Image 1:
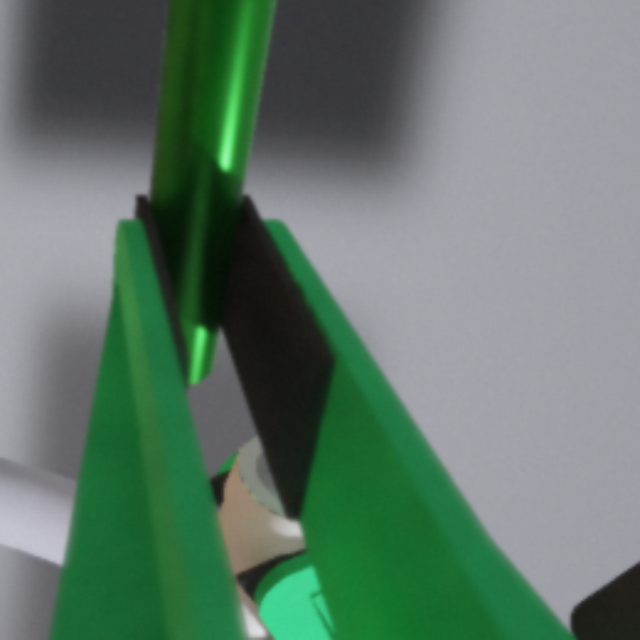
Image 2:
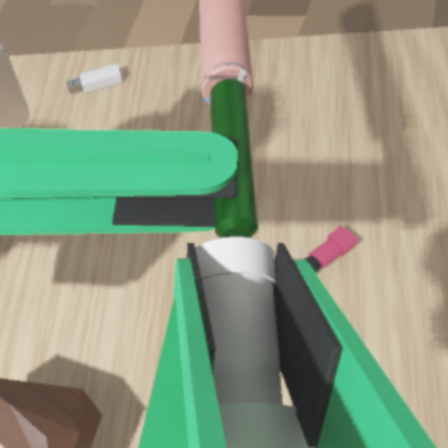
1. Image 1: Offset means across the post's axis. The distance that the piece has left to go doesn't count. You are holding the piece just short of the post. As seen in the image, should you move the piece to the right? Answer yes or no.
No

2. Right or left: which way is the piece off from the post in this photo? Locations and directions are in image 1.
It's off to the right.

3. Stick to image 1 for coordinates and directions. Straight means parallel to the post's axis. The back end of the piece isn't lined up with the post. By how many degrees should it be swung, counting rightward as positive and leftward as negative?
+8°

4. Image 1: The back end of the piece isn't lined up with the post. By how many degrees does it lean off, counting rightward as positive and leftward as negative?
-8°

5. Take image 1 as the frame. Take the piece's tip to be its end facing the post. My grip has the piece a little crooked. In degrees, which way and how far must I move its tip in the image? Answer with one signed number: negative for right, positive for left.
8°
